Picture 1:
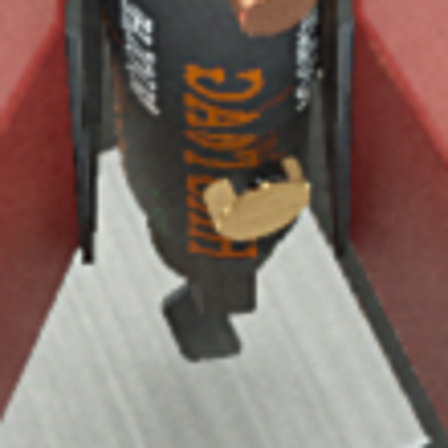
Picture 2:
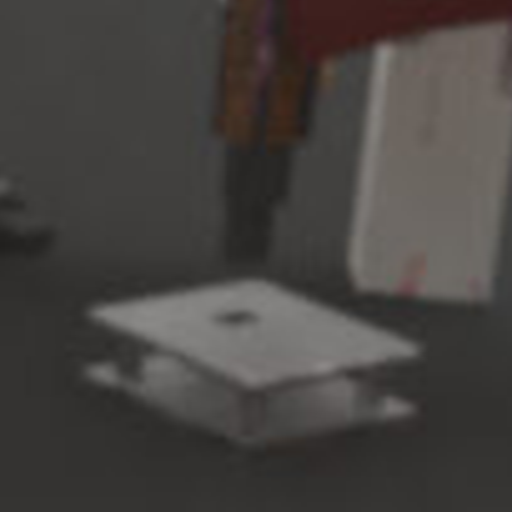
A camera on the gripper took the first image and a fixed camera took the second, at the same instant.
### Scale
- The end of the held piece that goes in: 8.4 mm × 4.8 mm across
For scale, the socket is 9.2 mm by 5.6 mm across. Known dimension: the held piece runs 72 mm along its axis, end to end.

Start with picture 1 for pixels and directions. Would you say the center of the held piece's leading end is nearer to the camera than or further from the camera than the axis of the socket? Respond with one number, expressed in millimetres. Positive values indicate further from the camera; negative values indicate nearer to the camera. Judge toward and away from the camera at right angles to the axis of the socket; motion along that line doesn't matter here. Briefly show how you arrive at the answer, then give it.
Picture 1: tip at [215, 282], socket at [198, 321]
Picture 2: tip at [246, 258], socket at [236, 318]
Let g be the gap along the axis, d the offset away from picture 1's camera, and s the offset to the right in picture 1
s ≈ 1.6 mm
In picture 1 it looks 3.4 mm out along the axis: 0.44 g + 0.9 d - 0.01 s = 3.4
In picture 2 it looks 10.3 mm out along the axis: 0.95 g - 0.13 d + 0.28 s = 10.3
Solving: g = 10.2 mm, d = -1.2 mm
Answer: -1.2

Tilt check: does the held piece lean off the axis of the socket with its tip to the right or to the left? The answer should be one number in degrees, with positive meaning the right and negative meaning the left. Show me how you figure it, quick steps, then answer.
Tip at [215, 282]
30 mm back along its center line: [211, 104]
If it were straight, that would be at [211, 104]
The difference has a component of 0.0 px to the left
At about 12.9 px/mm, that's 0.0 / 12.9 = 0.0 mm
Its back end leans asin(0.0 / 30) = 0° that way
Answer: 0
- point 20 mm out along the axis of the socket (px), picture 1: [195, 217]
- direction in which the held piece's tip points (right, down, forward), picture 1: [-0.01, 0.59, 0.81]
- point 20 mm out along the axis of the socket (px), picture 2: [250, 205]
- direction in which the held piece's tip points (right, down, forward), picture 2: [-0.10, 0.93, 0.34]
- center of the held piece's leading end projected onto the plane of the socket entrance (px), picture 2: [239, 315]
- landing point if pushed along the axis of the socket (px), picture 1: [216, 332]

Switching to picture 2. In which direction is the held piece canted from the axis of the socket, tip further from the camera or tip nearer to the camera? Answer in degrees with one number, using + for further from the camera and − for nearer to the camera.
0
